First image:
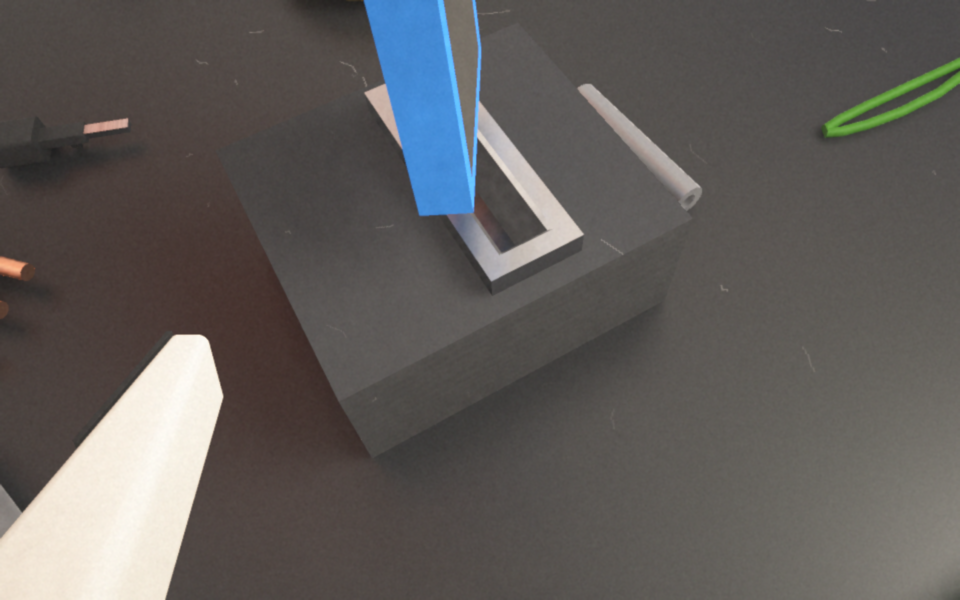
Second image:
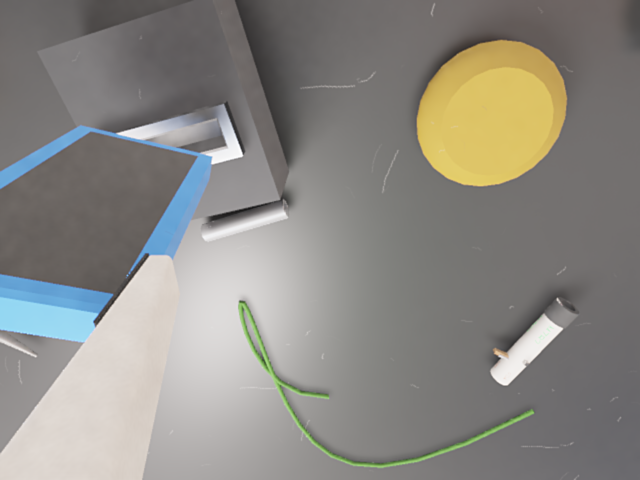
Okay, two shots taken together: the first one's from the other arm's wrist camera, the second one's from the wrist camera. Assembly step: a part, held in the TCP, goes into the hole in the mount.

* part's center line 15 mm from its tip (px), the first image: [443, 67]
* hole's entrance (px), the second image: [165, 148]
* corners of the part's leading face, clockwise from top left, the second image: [85, 128], [209, 157], [206, 175], [84, 147]
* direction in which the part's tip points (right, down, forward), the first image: [0.11, 0.58, 0.81]
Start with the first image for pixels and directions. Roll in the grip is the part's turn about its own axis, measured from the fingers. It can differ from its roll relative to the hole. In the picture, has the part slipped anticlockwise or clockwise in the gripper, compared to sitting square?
clockwise
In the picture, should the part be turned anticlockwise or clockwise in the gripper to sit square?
anticlockwise
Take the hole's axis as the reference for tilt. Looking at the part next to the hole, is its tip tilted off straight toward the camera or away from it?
Its tip is tilted off toward the camera.
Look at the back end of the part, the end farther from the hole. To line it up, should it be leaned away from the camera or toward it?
Toward it
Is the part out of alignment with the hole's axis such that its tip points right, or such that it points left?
right
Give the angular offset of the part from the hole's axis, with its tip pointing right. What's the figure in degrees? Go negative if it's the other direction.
3
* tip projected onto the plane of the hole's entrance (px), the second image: [159, 143]
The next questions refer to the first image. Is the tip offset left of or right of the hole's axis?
left
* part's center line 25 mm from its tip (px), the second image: [127, 173]
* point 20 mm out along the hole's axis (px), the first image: [459, 89]
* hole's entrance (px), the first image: [466, 158]
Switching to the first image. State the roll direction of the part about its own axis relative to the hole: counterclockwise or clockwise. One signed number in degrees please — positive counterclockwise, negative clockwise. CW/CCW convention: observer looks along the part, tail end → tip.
-30
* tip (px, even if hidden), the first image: [454, 129]
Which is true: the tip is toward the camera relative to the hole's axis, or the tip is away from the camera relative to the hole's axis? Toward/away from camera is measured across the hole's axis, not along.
toward
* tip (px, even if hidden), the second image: [148, 152]
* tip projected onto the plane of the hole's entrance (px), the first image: [458, 167]
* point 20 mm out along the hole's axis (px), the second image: [146, 165]
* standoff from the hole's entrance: 11.8 mm
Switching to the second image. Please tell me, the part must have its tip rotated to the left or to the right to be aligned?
To the right.
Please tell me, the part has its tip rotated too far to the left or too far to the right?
Too far to the left.
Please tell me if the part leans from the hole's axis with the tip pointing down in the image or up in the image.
down
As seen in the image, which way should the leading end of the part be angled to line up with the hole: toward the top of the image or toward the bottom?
top
